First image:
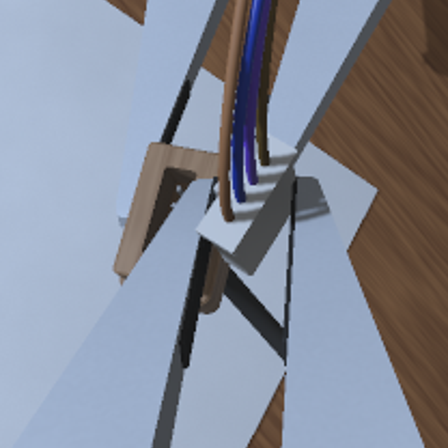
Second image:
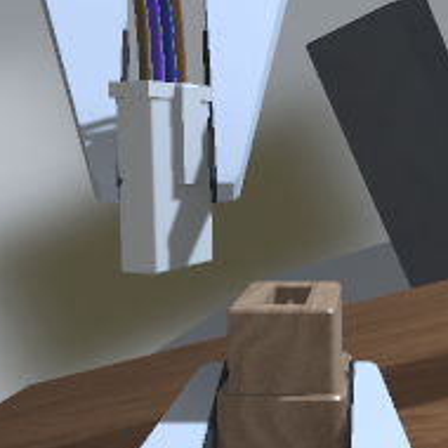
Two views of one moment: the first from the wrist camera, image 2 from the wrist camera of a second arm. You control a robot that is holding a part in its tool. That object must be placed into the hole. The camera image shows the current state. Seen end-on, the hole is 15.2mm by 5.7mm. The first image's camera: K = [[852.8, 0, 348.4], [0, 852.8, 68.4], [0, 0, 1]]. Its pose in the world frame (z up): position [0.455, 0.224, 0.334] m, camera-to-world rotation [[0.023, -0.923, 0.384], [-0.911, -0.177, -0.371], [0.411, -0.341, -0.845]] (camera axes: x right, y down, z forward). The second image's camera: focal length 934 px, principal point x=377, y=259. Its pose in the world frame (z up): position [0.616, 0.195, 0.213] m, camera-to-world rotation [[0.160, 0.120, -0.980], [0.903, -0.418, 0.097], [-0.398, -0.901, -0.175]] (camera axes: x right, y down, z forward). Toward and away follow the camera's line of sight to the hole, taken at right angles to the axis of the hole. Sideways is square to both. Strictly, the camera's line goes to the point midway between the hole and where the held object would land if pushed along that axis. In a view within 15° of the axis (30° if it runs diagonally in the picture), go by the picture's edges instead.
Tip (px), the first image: x=262, y=229
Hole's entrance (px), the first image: x=169, y=211
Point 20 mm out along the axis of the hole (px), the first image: x=144, y=179
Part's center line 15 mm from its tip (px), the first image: x=254, y=207
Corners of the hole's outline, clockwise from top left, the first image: x=165, y=165, x=197, y=171, x=174, y=259, x=141, y=252
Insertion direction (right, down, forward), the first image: [-0.01, 0.39, 0.92]
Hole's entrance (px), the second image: x=288, y=294
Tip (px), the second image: x=169, y=266
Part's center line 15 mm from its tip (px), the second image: x=166, y=158
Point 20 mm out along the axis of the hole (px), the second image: x=286, y=149
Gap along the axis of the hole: 3.7 mm
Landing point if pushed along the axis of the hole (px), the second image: x=170, y=293
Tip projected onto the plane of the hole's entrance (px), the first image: x=264, y=233

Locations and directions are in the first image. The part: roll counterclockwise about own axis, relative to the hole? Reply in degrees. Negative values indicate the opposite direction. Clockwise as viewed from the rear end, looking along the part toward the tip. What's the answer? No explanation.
-20

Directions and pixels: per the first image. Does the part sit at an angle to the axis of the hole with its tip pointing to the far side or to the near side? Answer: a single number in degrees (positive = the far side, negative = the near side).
0

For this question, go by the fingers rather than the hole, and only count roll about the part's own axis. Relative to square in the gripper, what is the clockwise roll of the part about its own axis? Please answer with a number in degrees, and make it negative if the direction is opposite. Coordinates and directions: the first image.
32

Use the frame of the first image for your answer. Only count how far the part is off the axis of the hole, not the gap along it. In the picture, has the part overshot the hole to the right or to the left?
It has overshot to the right.

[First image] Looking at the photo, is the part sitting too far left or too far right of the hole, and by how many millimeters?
Too far right, 11.5 mm

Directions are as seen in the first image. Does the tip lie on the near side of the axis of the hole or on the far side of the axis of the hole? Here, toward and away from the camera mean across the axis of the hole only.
Near side

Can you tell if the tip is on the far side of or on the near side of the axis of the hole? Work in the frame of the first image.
Near side

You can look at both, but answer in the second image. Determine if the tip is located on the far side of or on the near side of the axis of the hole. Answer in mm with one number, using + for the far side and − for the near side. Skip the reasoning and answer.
3.4
